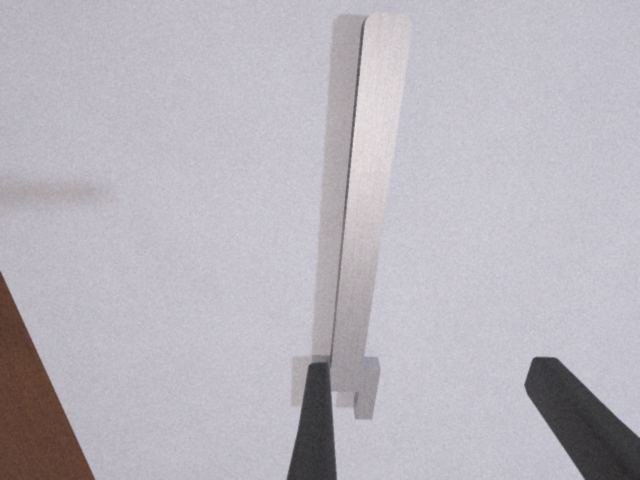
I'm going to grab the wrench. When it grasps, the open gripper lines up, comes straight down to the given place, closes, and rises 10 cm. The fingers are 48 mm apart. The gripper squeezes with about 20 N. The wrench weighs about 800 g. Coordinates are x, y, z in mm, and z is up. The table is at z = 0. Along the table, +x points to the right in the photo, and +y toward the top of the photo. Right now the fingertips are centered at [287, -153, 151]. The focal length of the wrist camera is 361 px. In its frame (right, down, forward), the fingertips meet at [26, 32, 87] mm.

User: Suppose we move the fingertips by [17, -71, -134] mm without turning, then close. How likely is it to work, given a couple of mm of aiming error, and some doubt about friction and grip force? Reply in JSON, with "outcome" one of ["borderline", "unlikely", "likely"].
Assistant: {"outcome": "unlikely"}

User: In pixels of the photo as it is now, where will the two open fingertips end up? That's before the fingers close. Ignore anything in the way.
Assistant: [343, 299] and [416, 298]

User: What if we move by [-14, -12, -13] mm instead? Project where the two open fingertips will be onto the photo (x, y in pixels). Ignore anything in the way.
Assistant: [276, 374] and [443, 370]

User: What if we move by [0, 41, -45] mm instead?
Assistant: [323, 163] and [480, 161]

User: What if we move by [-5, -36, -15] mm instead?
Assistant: [309, 424] and [458, 420]

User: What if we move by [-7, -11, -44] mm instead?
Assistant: [304, 304] and [436, 302]

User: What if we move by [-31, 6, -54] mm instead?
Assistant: [237, 253] and [368, 251]

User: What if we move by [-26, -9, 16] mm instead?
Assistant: [206, 469] and [435, 463]

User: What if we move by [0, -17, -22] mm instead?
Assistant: [325, 364] and [477, 361]
